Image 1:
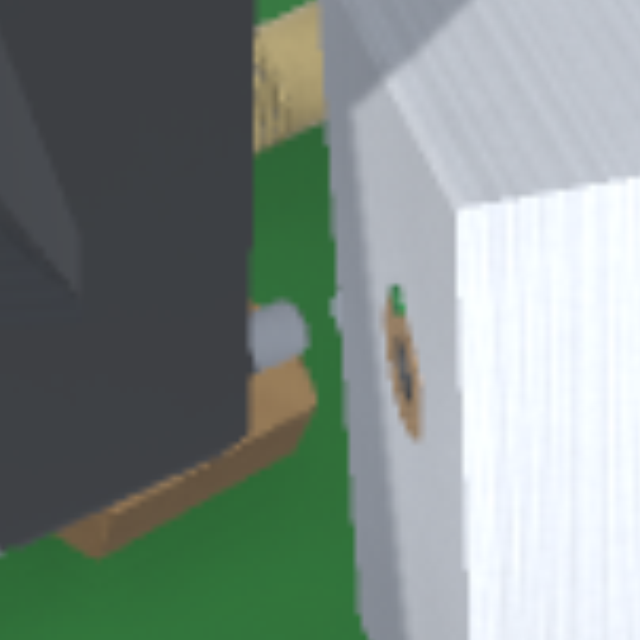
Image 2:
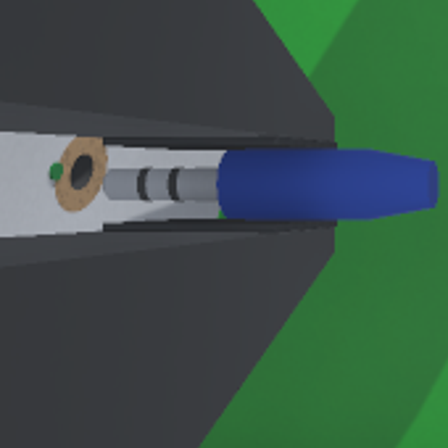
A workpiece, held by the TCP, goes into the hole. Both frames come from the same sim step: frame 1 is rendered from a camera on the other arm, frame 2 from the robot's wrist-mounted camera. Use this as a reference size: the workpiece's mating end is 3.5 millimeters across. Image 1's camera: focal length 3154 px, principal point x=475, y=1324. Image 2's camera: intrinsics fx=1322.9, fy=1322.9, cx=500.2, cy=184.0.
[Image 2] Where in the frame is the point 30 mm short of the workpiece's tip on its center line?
x=376, y=184
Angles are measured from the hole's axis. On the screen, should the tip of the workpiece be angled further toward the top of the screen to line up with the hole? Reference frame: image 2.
Yes
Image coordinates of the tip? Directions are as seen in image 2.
x=107, y=184
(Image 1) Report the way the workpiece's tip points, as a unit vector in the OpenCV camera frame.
[0.86, -0.46, 0.22]
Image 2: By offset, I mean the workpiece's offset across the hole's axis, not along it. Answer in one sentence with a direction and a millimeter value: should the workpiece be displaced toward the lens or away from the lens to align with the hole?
It should be displaced 5 mm away from the lens.
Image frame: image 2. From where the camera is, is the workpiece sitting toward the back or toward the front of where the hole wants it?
front
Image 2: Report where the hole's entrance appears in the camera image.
x=81, y=172
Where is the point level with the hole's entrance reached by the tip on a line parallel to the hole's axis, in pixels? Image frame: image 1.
x=401, y=304
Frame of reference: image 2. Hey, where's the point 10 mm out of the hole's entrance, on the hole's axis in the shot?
x=157, y=194
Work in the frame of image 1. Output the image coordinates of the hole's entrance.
x=403, y=368
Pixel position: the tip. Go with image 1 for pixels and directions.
x=299, y=323
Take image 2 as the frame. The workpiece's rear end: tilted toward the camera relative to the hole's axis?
no
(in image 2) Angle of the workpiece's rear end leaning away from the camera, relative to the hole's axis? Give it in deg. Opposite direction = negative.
+4.2
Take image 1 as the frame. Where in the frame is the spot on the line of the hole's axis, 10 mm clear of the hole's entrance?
x=254, y=395
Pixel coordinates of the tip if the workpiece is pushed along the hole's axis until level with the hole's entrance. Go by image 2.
x=56, y=169
